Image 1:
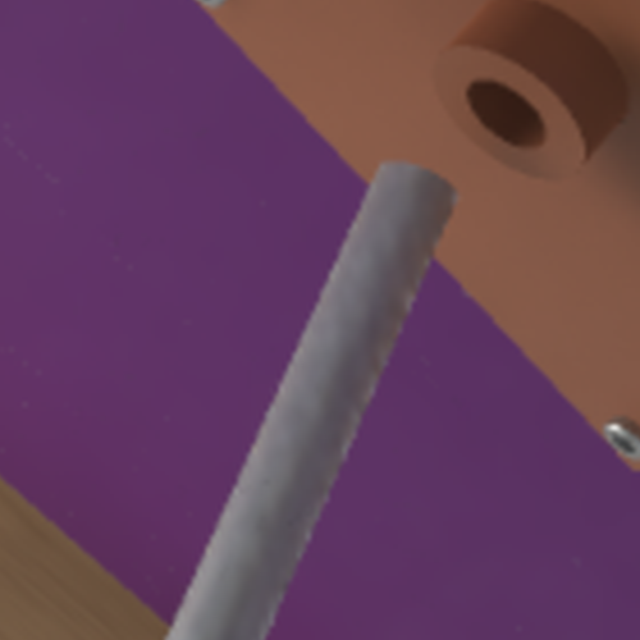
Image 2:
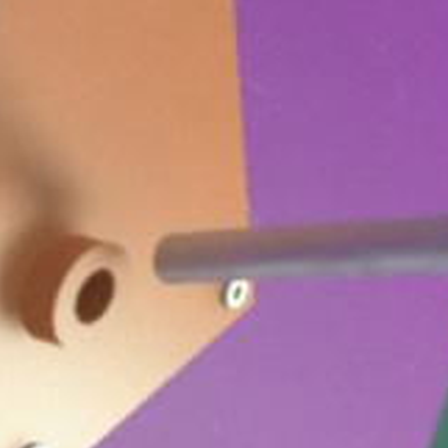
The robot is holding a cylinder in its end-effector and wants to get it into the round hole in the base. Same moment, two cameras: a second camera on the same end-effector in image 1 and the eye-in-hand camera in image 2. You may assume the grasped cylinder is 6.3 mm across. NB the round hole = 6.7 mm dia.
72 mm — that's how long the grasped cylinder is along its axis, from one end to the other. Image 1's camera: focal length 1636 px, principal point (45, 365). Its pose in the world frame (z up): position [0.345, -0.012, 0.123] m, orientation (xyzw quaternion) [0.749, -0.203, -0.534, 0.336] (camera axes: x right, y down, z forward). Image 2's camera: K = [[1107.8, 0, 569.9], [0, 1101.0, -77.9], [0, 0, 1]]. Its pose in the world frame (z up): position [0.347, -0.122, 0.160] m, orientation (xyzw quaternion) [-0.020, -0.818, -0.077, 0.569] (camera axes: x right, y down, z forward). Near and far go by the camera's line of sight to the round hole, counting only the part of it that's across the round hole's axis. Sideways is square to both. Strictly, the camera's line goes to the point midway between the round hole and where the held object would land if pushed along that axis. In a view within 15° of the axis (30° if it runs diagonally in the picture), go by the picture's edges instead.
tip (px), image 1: (418, 182)
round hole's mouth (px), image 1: (506, 114)
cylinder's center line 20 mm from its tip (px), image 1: (312, 420)
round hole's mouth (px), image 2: (95, 296)
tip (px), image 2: (172, 258)
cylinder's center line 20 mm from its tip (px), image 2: (295, 251)
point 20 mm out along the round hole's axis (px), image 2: (232, 334)
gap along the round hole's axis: 0.0041 m
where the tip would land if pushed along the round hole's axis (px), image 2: (146, 252)
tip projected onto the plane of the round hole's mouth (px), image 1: (451, 144)
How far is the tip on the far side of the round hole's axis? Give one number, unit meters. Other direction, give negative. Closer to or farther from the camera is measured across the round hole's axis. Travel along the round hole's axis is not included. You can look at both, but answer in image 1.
0.0088
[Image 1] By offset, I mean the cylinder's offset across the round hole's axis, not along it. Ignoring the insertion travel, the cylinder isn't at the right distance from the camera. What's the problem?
It's too far from the camera.
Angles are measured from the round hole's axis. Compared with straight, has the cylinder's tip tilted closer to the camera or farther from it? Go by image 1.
Closer to the camera.
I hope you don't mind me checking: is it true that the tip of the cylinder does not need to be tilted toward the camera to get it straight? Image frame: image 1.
Yes
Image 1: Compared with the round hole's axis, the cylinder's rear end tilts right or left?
right
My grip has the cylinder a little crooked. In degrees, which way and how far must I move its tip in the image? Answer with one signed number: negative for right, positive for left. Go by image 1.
-17°
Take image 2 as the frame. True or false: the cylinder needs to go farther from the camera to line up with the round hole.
False
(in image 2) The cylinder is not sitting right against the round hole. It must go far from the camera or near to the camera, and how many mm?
Near to the camera, by 6.2 mm.
